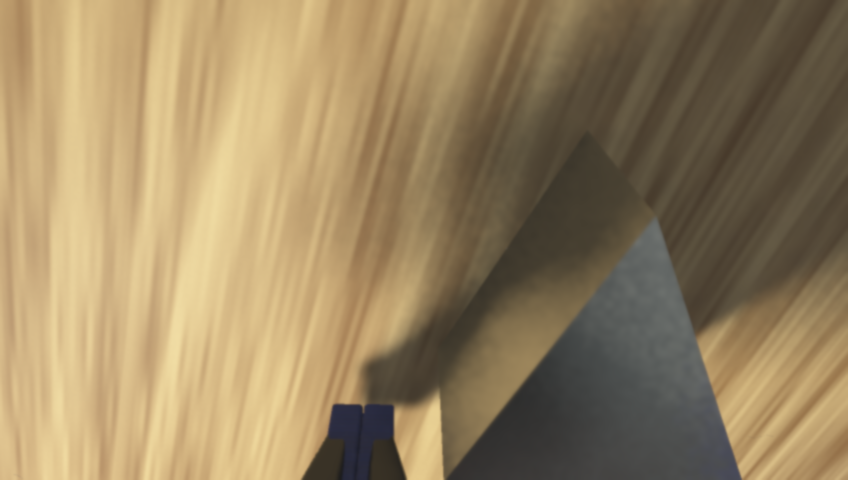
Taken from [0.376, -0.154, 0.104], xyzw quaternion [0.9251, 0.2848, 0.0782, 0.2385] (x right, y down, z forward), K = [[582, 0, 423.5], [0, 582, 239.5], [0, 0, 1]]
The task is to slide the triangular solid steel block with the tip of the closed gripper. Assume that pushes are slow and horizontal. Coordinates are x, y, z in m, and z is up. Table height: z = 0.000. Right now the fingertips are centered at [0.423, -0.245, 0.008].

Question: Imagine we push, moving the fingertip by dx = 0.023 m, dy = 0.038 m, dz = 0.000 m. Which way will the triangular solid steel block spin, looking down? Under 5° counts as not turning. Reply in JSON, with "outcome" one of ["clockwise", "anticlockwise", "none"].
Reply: {"outcome": "none"}

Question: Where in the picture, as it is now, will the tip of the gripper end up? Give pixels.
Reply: [549, 362]
